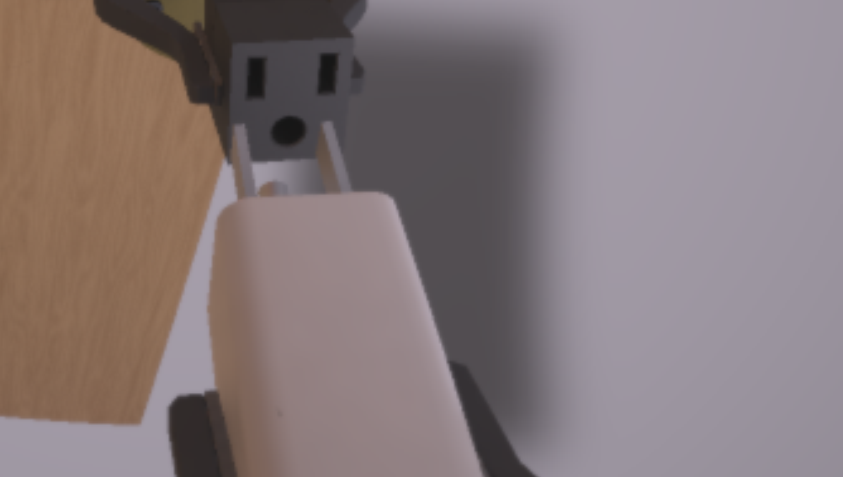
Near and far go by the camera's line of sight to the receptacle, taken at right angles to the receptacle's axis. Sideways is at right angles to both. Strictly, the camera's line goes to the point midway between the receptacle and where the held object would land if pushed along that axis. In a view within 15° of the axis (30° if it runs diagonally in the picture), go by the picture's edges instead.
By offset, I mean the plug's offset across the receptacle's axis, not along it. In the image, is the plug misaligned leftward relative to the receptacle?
Yes
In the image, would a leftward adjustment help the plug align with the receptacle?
No
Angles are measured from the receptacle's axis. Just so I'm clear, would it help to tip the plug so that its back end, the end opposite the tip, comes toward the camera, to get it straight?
Yes
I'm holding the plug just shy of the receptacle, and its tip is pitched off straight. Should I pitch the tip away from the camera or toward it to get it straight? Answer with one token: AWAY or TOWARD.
AWAY
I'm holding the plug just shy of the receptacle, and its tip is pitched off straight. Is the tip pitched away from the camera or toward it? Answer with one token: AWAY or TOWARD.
TOWARD
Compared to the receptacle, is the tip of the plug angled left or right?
Right.
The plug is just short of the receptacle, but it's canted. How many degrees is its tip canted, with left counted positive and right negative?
-8°
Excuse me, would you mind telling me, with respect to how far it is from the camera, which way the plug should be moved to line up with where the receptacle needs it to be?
Farther from the camera
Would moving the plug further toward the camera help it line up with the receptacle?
No
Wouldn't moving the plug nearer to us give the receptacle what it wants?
No
